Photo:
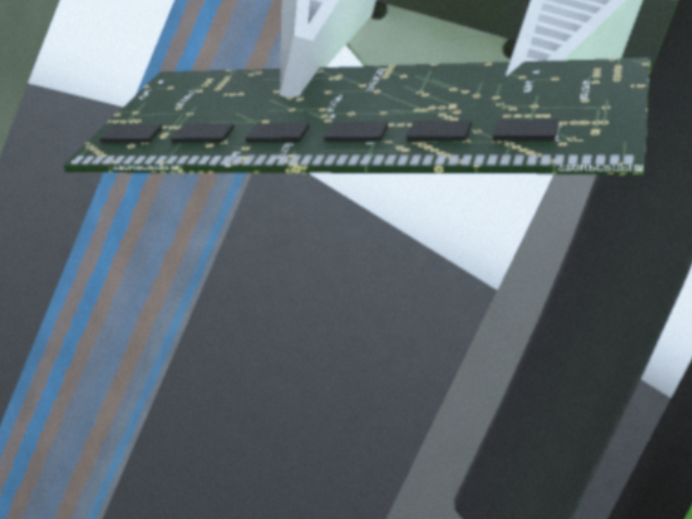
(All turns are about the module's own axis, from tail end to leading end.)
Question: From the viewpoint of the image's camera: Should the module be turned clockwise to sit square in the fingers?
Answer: yes
